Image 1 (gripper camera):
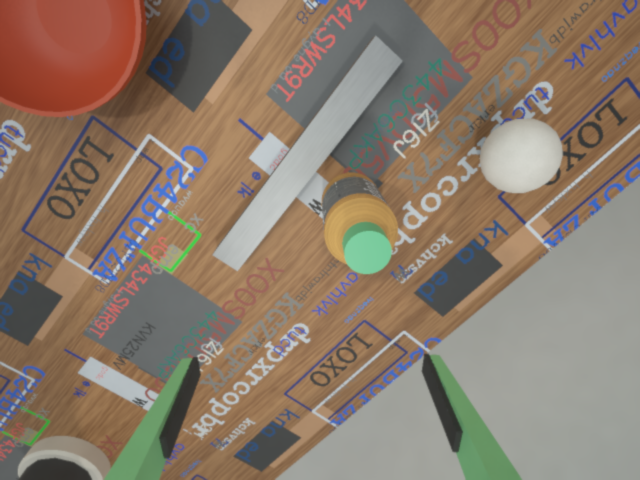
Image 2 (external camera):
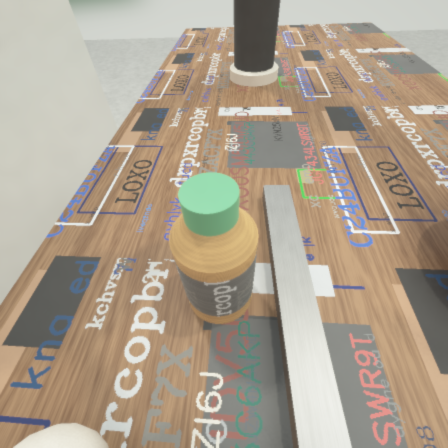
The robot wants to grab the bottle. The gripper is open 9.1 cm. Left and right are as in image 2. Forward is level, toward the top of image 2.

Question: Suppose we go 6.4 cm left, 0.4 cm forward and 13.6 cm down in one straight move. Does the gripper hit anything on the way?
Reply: No
